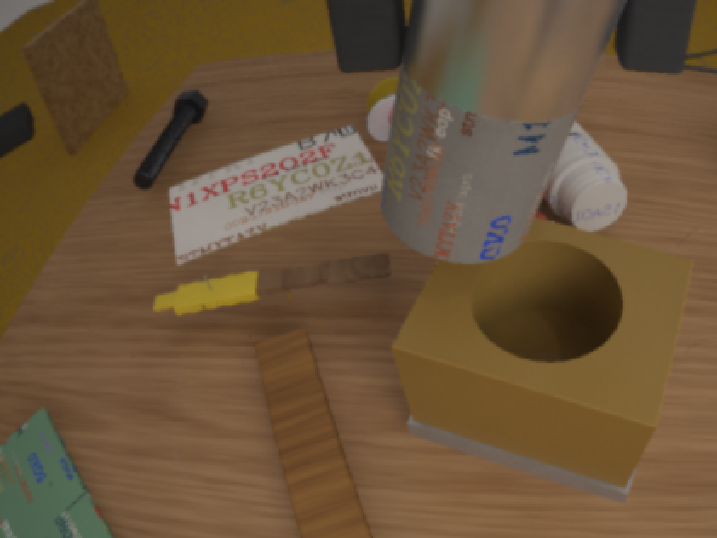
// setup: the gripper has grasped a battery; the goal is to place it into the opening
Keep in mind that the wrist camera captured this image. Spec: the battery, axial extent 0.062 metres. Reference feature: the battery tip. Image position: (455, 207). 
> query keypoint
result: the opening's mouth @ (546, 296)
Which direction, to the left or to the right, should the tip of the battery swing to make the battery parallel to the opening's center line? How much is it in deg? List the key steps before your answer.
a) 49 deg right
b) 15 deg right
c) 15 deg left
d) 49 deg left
Tip at (455, 207)
30 mm back along its center line: (487, 95)
If it were straight, that would be at (445, 91)
The difference has a component of 41.9 px to the right
At about 5.5 px/mm, that's 41.9 / 5.5 = 7.6 mm
Its back end leans asin(7.6 / 30) = 15° that way, so its tip points to the left
So: b
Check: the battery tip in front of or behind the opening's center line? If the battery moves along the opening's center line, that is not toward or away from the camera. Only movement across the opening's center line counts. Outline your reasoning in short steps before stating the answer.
Tip at (455, 207), opening at (546, 296)
Gap along the axis ≈ 13.5 mm
Pushed straight in, it lands at (459, 248)
Its miss has a component of 49.4 px away from the viewer
Scale that way ≈ 3.35 px/mm
Offset = 49.4 / 3.35 = 14.7 mm
So: behind
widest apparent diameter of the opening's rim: 153 px
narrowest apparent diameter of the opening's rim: 120 px
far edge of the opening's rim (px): (543, 240)
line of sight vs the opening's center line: 38 deg
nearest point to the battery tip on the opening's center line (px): (550, 256)
